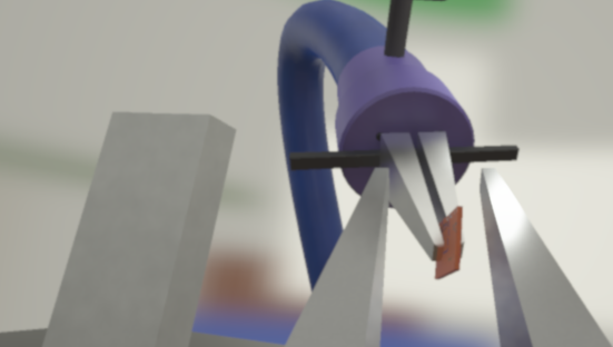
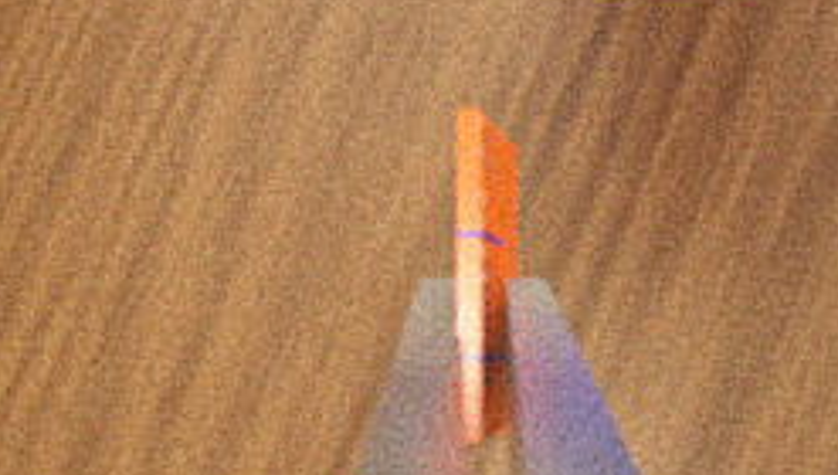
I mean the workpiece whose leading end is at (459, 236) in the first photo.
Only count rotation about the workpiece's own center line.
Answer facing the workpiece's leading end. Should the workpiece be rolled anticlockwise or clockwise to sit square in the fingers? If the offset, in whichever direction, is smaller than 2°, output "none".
anticlockwise

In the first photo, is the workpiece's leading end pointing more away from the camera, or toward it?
toward

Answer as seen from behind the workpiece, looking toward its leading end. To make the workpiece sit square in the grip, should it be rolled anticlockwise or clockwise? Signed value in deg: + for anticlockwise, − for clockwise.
-12

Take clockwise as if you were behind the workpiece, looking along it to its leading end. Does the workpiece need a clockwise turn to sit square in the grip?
yes

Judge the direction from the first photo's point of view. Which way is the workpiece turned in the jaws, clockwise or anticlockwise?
clockwise
